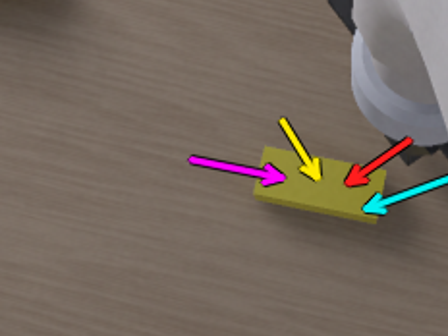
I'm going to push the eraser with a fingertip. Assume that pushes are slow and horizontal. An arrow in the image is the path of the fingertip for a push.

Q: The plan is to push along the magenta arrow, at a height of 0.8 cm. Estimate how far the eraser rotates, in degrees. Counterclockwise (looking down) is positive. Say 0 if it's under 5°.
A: 0
